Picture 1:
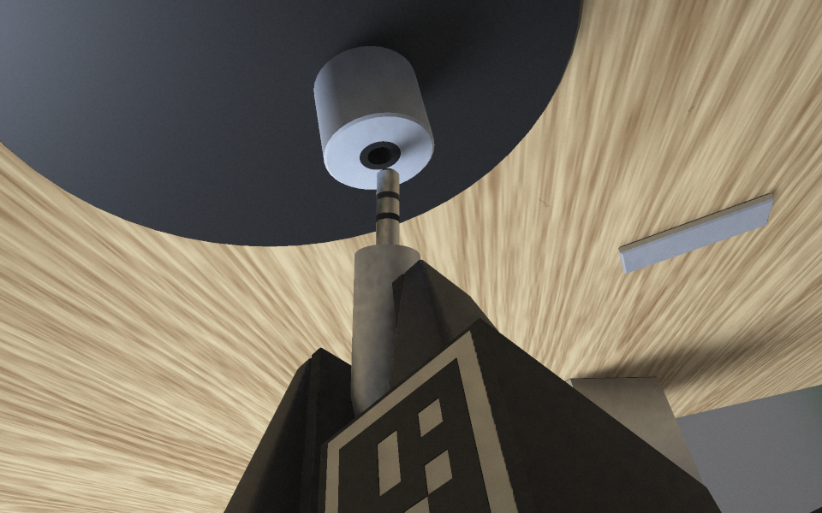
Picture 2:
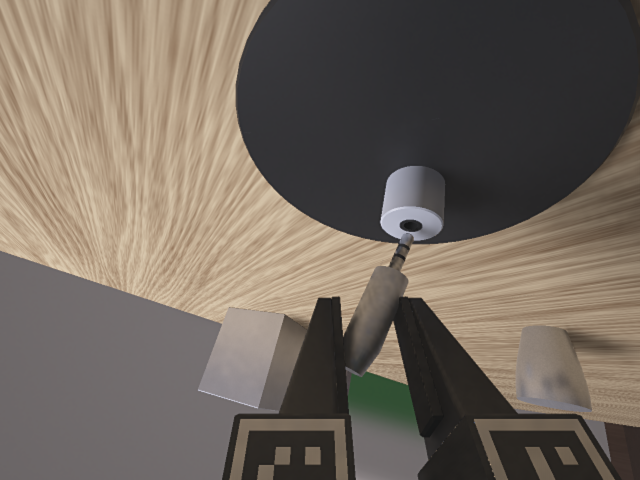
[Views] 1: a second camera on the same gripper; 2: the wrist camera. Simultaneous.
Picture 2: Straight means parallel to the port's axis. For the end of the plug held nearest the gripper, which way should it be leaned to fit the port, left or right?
right
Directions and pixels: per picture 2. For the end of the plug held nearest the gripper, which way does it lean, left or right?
left
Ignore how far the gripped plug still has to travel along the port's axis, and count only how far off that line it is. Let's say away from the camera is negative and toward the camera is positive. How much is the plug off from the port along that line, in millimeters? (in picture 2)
-1.1 mm
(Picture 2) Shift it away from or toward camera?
Toward
